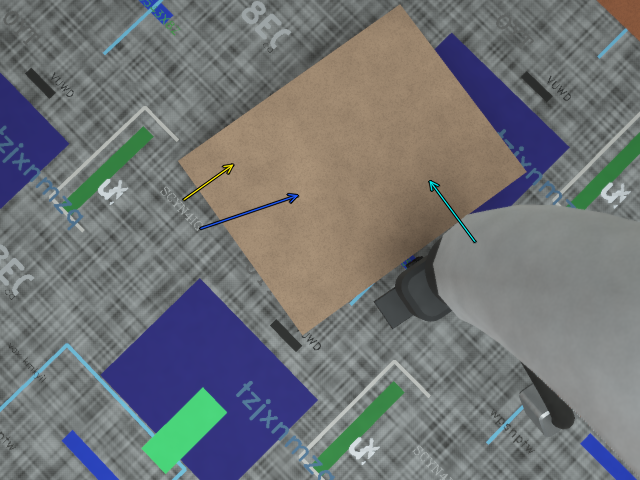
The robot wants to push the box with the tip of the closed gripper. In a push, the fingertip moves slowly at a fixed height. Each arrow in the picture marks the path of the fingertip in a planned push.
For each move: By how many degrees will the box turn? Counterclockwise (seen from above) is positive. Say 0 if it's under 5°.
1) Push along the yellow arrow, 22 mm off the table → -8
